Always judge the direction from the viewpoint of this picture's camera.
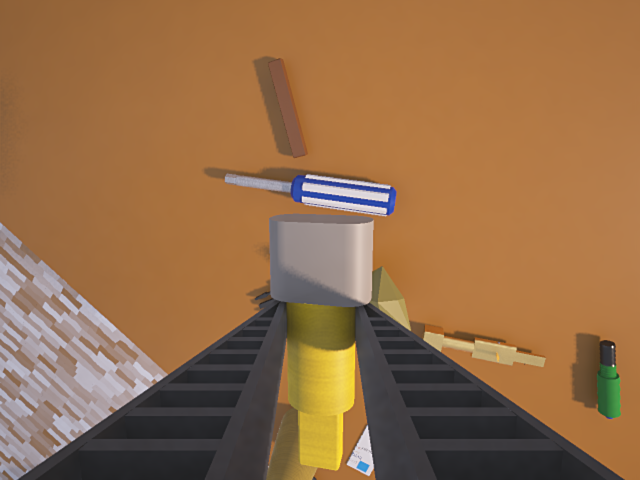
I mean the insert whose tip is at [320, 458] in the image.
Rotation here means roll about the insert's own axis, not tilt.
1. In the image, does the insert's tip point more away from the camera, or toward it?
Away
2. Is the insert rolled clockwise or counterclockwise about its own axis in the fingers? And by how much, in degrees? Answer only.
Clockwise, 13 degrees
